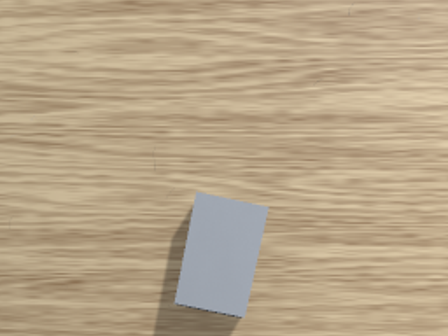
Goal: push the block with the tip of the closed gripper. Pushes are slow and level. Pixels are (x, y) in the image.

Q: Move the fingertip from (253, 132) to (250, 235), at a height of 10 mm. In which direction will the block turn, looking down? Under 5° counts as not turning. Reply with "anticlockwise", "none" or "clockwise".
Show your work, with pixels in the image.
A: In the image, it goes mostly down.
The center of mass is at (219, 258).
The push's line passes right of the center of mass.
Pushing down, right of the center of mass, turns it clockwise.
Answer: clockwise
